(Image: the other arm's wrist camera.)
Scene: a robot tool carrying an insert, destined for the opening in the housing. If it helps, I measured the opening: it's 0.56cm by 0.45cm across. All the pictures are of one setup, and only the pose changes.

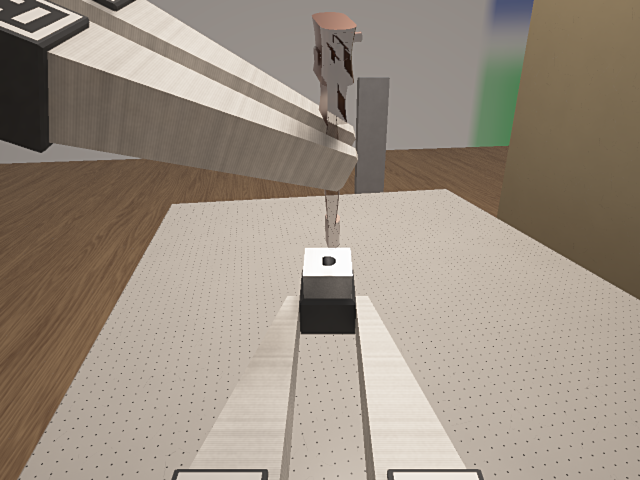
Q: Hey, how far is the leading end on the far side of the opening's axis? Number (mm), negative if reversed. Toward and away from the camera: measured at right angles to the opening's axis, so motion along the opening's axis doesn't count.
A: 0
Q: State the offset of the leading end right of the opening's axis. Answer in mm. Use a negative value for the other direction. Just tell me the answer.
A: 1

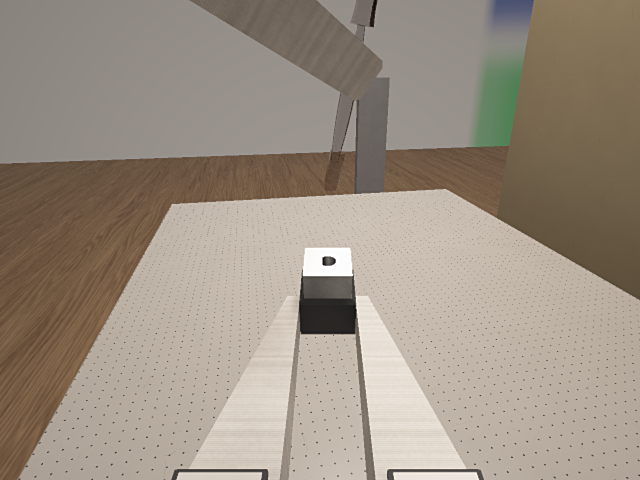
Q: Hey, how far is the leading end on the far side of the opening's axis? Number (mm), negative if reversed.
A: 2
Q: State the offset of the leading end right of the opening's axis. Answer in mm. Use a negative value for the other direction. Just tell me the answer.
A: 0

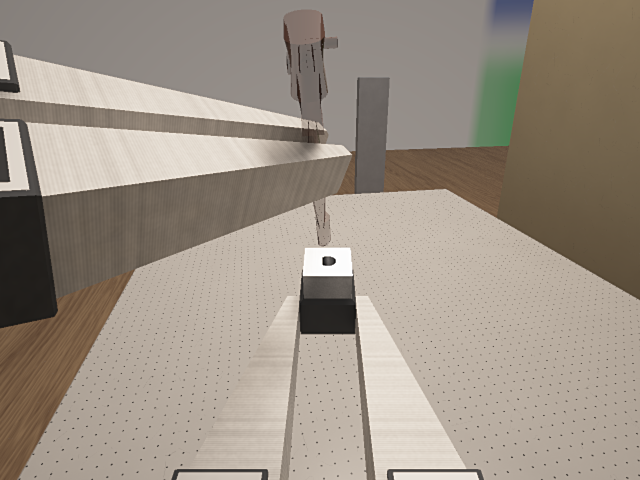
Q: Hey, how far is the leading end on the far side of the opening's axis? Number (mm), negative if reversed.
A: -1
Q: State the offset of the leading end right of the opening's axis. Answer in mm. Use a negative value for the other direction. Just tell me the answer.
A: -1

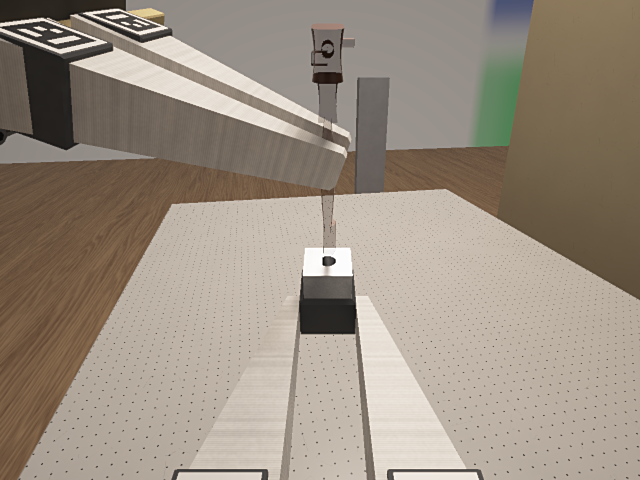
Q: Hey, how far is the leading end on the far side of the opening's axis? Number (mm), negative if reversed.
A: 0
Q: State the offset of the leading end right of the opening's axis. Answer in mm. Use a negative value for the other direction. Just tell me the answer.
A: 0
